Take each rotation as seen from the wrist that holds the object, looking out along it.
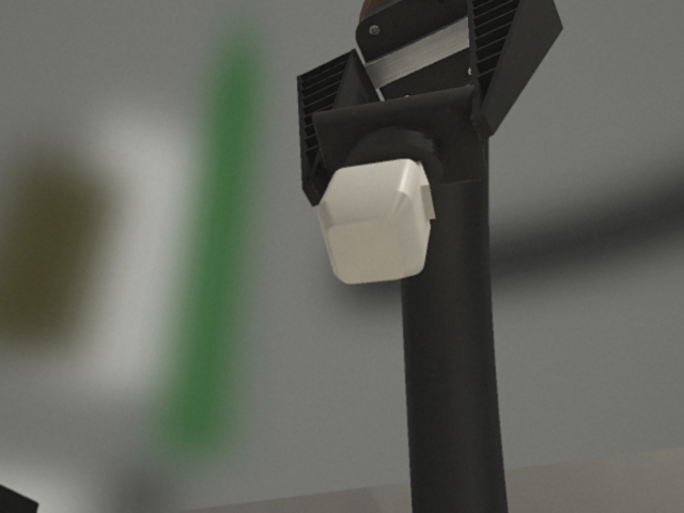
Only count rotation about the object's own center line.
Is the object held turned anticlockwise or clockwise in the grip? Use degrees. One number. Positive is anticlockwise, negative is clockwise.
14

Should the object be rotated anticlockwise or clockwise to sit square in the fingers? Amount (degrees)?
Clockwise, 14°
